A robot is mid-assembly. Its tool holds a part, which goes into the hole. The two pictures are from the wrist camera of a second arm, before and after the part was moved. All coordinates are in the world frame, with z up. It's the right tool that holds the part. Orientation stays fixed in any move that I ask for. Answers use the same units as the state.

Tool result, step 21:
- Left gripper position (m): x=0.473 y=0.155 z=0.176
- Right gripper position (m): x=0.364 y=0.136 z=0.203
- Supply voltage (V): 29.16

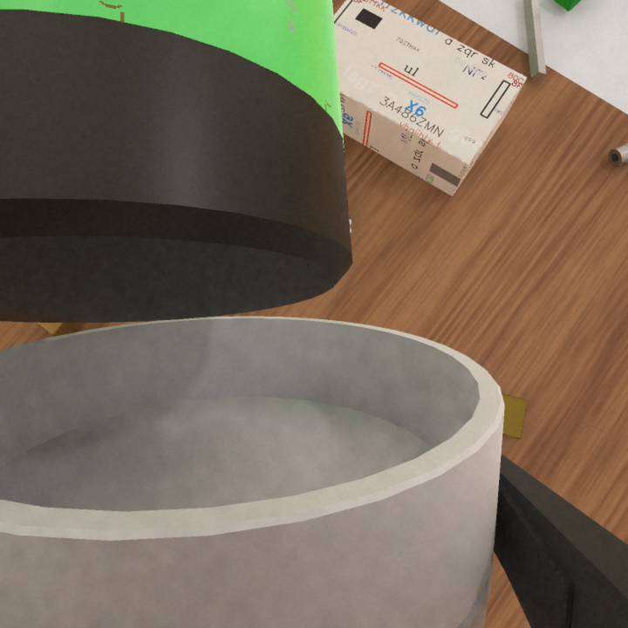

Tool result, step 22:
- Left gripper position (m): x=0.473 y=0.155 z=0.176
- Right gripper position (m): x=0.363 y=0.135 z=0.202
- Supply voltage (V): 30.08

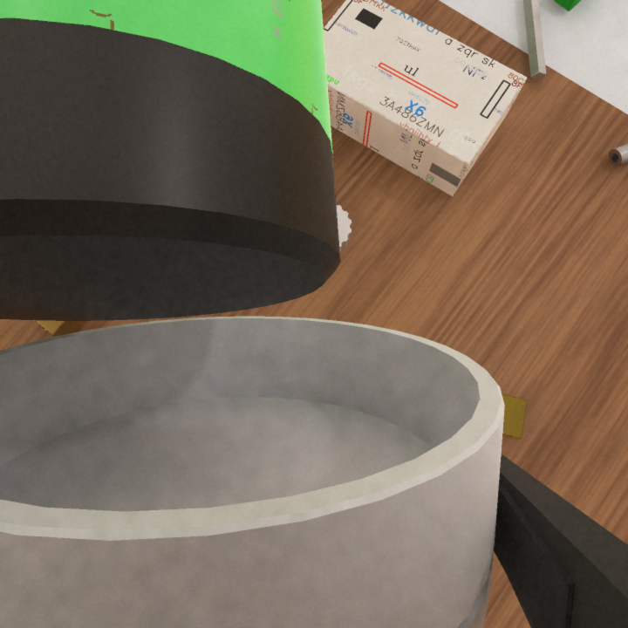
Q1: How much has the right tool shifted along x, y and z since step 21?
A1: x=-0.001 y=-0.001 z=-0.001
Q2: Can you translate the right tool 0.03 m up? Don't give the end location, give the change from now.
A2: x=0.000 y=0.000 z=0.030
